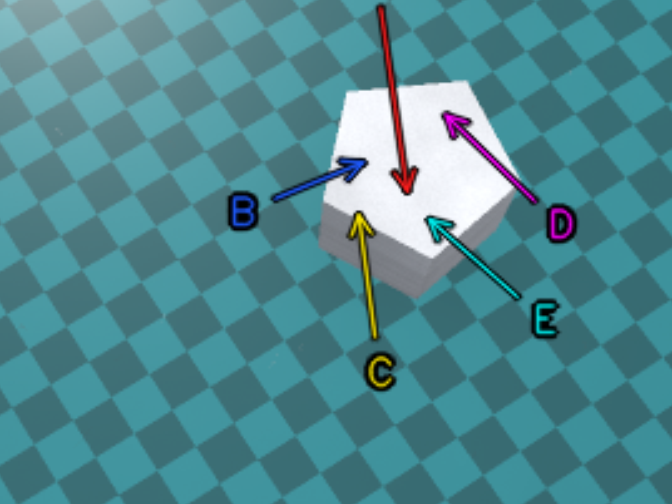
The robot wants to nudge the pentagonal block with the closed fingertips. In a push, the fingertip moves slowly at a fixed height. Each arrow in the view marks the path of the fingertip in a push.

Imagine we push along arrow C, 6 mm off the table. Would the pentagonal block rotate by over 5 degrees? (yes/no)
yes
